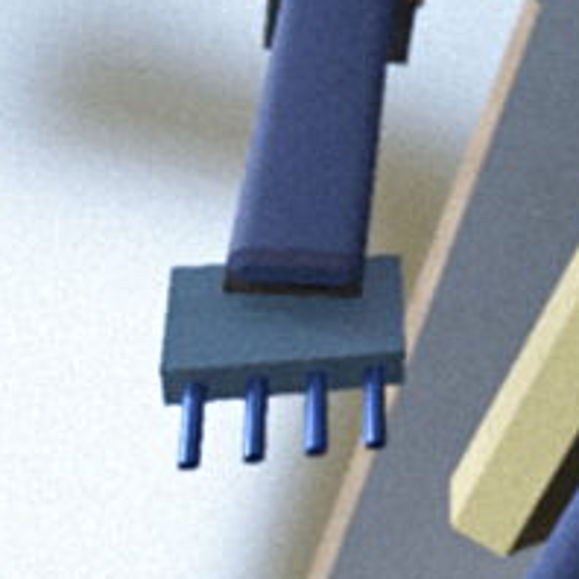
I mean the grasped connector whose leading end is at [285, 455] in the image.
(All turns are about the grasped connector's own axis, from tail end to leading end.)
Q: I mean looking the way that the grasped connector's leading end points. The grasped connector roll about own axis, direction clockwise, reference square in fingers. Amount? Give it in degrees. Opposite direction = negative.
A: +4.2
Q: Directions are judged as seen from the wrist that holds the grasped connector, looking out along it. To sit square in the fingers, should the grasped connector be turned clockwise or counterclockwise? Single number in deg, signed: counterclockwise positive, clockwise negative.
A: +4.2
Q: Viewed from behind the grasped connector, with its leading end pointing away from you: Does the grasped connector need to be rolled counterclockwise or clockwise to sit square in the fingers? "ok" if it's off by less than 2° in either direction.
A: Counterclockwise
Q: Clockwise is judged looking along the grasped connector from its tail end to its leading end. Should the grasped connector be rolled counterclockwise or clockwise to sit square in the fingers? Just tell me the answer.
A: Counterclockwise
